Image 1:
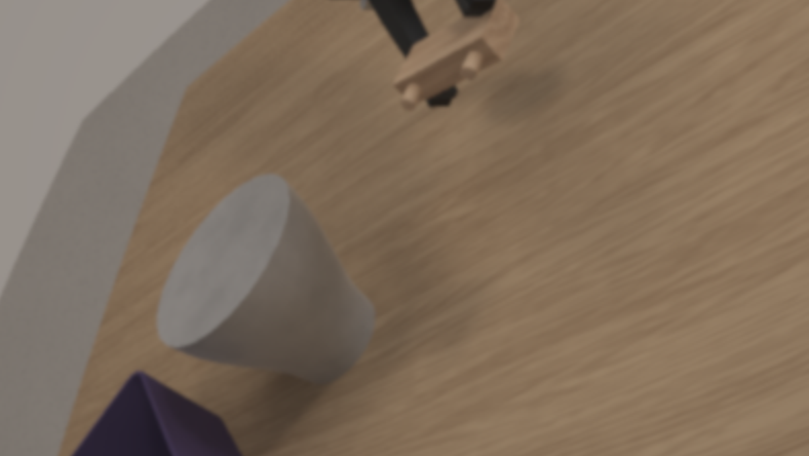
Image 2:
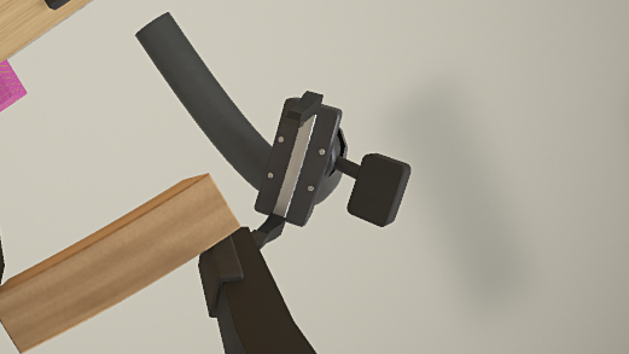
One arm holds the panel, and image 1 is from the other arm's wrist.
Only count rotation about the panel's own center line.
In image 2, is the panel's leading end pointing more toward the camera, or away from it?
away

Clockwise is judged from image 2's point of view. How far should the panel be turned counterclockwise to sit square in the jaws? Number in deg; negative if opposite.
-30

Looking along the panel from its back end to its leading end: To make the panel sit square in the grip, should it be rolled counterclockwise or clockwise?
clockwise

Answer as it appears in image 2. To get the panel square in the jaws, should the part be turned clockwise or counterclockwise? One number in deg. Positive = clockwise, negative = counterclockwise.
+30
